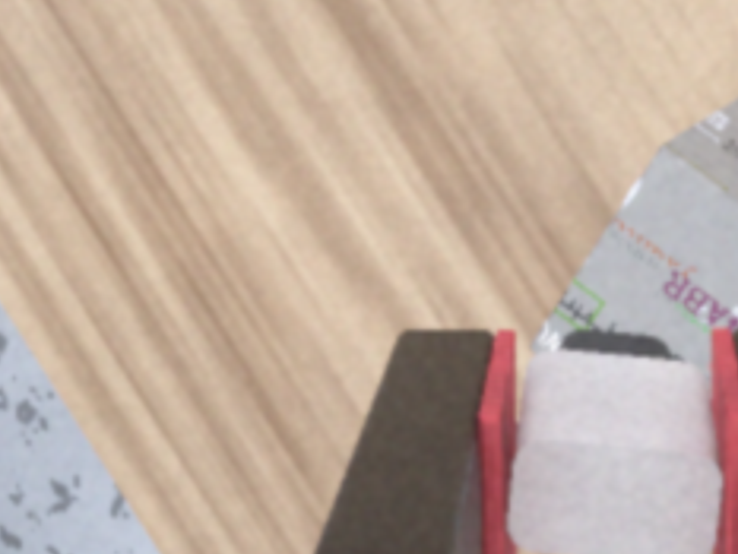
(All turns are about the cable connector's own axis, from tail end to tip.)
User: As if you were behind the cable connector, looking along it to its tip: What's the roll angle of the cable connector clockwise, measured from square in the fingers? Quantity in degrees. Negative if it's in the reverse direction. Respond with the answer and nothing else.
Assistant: 6
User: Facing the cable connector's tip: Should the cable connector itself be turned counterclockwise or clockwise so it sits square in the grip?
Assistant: Clockwise
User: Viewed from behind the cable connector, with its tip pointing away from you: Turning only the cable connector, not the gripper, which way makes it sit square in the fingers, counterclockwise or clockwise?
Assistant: Counterclockwise
